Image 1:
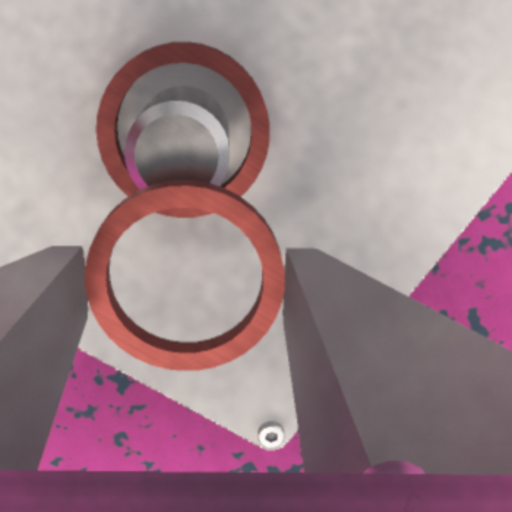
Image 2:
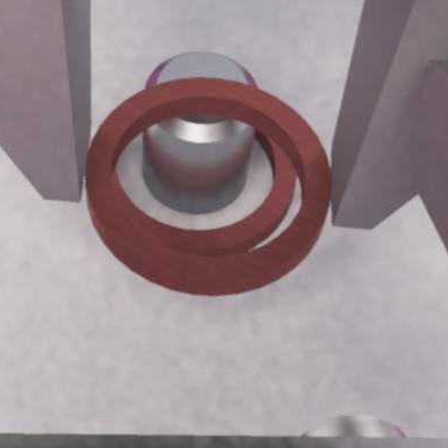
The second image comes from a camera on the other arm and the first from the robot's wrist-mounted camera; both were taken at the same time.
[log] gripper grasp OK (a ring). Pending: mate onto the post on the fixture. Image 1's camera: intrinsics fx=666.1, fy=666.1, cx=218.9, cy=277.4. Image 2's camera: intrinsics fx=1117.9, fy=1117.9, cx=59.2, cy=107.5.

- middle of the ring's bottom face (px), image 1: x=186, y=274
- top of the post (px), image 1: x=176, y=157
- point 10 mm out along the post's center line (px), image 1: x=172, y=170
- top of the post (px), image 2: x=202, y=87
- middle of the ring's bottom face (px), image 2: x=205, y=189
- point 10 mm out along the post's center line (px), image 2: x=206, y=47
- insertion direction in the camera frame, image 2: [0.04, 0.60, 0.80]
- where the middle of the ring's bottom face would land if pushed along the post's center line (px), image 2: x=204, y=198
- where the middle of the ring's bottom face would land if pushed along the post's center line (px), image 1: x=186, y=269
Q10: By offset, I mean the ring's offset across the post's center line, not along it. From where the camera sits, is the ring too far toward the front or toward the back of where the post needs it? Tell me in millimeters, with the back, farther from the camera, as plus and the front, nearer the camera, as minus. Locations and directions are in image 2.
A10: -21.0 mm
